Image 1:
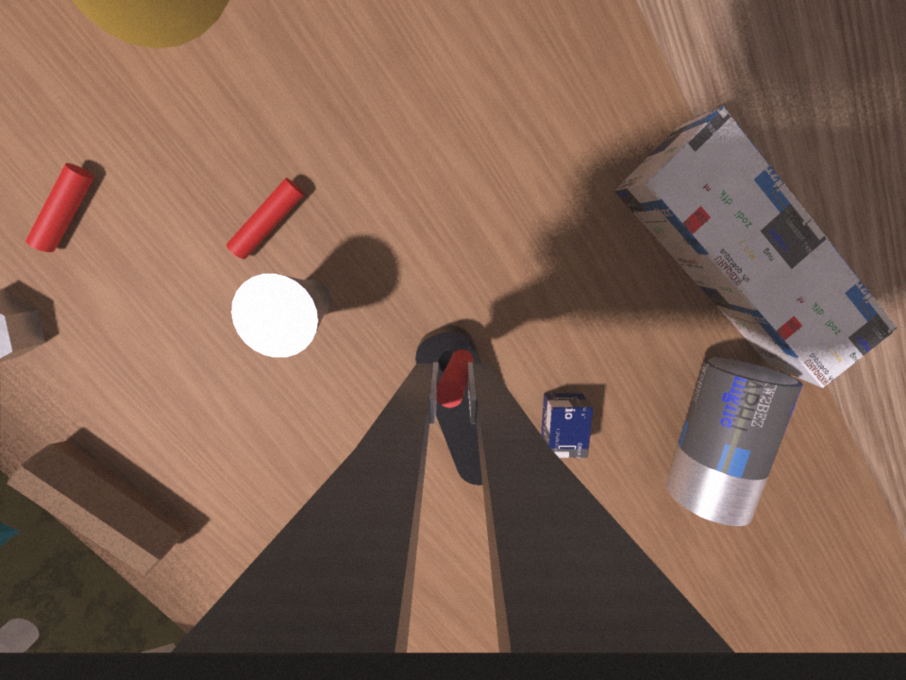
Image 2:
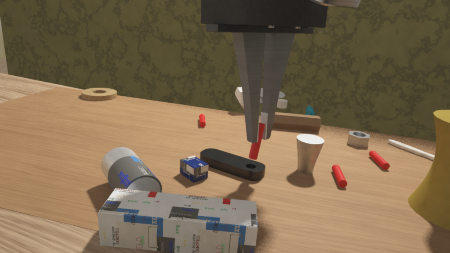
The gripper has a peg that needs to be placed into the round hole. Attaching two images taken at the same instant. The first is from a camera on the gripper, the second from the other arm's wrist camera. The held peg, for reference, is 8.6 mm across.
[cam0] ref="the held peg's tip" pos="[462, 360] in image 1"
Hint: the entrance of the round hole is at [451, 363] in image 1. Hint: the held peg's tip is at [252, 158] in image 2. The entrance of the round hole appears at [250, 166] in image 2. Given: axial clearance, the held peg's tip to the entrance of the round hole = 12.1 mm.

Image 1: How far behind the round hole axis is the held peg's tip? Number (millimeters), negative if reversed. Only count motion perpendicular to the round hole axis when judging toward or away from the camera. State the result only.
-5.1
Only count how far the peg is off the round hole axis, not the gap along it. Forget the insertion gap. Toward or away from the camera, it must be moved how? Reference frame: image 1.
Away from the camera
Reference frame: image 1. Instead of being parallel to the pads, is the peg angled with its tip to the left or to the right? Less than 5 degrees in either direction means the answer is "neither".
right
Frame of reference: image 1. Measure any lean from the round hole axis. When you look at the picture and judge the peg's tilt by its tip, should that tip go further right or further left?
The tip should go further left.
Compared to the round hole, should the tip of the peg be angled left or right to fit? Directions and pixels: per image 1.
Left.
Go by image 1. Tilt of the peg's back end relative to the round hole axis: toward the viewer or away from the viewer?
toward
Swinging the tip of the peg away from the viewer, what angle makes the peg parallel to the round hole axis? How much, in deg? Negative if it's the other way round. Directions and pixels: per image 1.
-2
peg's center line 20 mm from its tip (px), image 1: [455, 377]
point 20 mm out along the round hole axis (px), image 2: [252, 148]
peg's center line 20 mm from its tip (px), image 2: [257, 139]
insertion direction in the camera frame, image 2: [-0.07, 0.94, 0.33]
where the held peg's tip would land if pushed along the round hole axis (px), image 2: [251, 169]
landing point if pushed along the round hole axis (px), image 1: [461, 351]
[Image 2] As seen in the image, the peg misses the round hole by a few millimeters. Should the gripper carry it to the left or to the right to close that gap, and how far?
To the left, 1.0 mm
